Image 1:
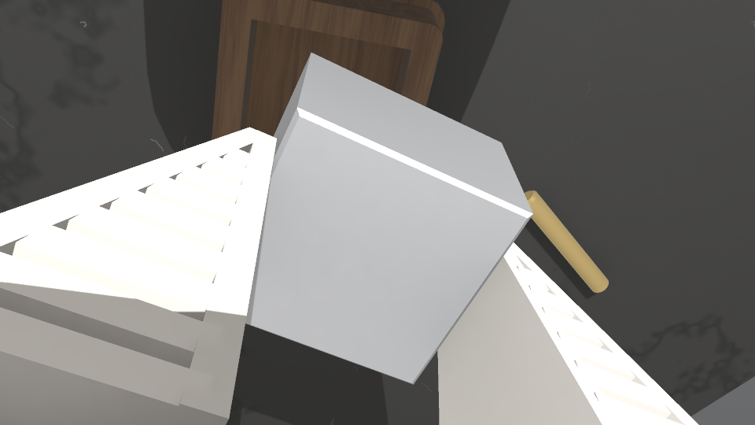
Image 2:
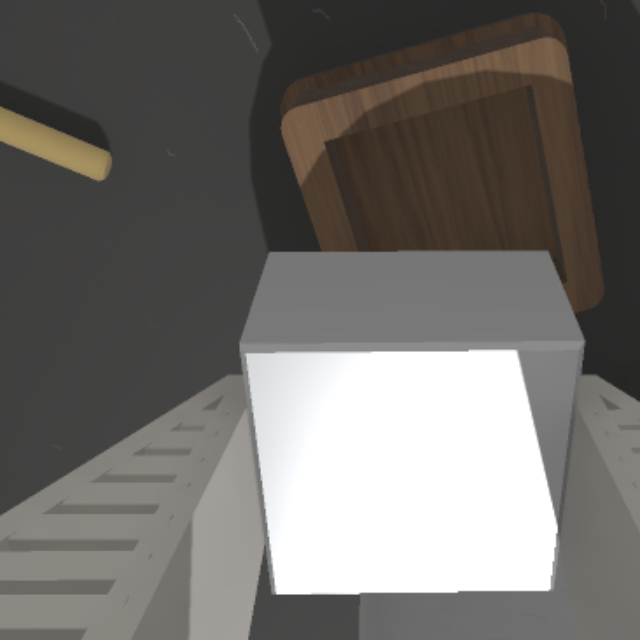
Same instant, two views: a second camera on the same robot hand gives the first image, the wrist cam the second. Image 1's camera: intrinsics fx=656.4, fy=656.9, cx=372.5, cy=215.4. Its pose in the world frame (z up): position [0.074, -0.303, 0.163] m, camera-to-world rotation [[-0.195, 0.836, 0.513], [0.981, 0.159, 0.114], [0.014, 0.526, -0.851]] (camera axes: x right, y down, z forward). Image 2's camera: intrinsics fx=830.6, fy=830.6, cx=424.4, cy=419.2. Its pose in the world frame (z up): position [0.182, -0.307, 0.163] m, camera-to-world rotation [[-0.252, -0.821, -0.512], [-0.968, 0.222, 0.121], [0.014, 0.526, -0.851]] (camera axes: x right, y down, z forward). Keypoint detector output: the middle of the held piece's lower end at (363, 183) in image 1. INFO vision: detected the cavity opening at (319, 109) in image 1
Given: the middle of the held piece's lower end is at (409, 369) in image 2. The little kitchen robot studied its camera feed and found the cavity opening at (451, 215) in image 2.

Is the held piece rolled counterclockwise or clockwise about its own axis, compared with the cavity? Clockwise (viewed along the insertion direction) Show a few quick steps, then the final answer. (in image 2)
Across its leading end, its midline runs from (287, 370) to (531, 368)
Matched to the cavity, that would run from (293, 397) to (529, 340)
So it's rolled about 15° clockwise
Final answer: clockwise
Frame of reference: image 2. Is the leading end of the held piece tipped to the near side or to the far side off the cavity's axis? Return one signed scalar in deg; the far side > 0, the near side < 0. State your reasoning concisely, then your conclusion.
If it were straight, the held piece would be seen about 28° from end-on
It's seen about 30° from end-on
Its tail end leans 30 - 28 = 2° to the far side, so its leading end points to the near side
Final answer: -2
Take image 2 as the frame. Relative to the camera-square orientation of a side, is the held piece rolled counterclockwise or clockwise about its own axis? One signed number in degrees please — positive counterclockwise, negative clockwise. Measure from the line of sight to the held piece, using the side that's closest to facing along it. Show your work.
Across its leading end, its midline runs from (287, 370) to (531, 368)
Square to the camera, that would run from (287, 373) to (531, 365)
So it's rolled about 1° clockwise
Final answer: -1
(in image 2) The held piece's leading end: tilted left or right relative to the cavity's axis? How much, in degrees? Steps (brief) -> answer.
Leading end at (409, 369)
20 mm back along its center line: (412, 453)
If it were straight, that would be at (409, 449)
The difference has a component of 2.7 px right
At about 8.39 px/mm, that's 2.7 / 8.39 = 0.3 mm
Its tail end leans asin(0.3 / 20) = 1° that way, so its leading end points left
Final answer: left, 1°
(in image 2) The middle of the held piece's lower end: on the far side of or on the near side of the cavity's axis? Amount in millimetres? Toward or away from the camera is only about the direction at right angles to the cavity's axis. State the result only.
far side, 7.5 mm
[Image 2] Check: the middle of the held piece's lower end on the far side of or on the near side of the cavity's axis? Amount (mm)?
far side, 7.5 mm
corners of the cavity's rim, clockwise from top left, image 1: (251, 19), (411, 49), (379, 187), (236, 163)
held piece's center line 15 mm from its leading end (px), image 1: (362, 226)
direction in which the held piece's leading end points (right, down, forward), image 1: [-0.01, -0.50, 0.87]
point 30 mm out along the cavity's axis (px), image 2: (459, 279)
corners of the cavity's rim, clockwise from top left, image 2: (323, 141), (531, 84), (567, 282), (382, 327)
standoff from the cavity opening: 43.4 mm
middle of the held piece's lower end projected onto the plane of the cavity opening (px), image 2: (410, 257)
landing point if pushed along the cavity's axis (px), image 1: (362, 93)
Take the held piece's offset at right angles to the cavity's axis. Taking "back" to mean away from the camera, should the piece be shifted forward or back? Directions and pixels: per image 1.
back
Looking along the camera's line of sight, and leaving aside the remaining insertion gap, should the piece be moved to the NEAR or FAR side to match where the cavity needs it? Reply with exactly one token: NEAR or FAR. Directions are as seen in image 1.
FAR
